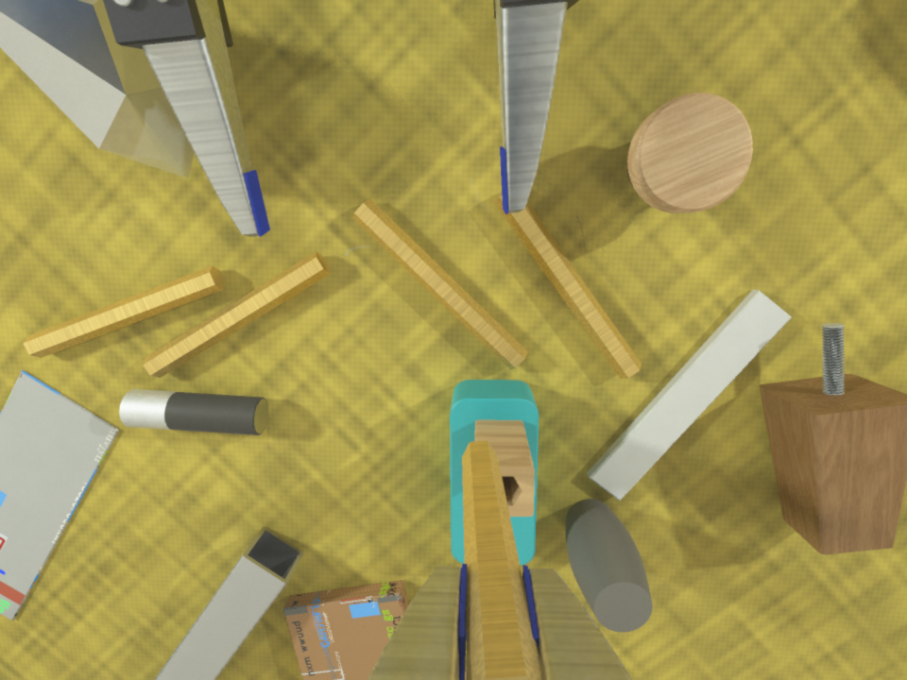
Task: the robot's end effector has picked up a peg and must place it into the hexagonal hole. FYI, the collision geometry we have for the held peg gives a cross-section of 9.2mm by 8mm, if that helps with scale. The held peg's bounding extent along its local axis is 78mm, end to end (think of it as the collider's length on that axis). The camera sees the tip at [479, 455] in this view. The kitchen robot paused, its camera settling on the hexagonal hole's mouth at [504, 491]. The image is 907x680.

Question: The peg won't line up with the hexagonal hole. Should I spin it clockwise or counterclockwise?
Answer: Spin it 4° clockwise.
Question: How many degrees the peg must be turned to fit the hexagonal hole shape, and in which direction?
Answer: 4° clockwise
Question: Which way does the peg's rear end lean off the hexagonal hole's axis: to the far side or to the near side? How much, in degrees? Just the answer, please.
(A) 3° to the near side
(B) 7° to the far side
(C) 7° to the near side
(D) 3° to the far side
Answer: A
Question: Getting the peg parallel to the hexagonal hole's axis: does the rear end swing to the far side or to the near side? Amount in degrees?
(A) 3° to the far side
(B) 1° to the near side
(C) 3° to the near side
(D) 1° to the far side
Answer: A
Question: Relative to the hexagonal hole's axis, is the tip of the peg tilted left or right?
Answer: left
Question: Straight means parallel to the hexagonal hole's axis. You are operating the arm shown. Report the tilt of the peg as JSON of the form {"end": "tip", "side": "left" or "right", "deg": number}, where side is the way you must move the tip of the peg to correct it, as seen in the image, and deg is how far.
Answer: {"end": "tip", "side": "right", "deg": 2}
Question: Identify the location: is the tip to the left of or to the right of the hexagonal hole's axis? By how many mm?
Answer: left, 6 mm
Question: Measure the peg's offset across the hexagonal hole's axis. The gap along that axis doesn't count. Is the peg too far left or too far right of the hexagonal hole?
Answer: left
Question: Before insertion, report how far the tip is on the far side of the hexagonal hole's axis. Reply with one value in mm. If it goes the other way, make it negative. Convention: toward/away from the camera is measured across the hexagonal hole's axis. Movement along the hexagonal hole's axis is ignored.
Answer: -11
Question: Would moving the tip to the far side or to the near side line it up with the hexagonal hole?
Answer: far side
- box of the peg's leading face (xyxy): [462, 440, 496, 470]
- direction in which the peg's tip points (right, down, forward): [0.01, -0.15, 0.99]
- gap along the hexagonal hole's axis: 2 mm
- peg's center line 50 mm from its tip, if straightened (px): [480, 580]
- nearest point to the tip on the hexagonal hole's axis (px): [504, 495]
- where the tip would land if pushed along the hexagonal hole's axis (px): [479, 452]
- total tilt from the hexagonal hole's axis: 4°
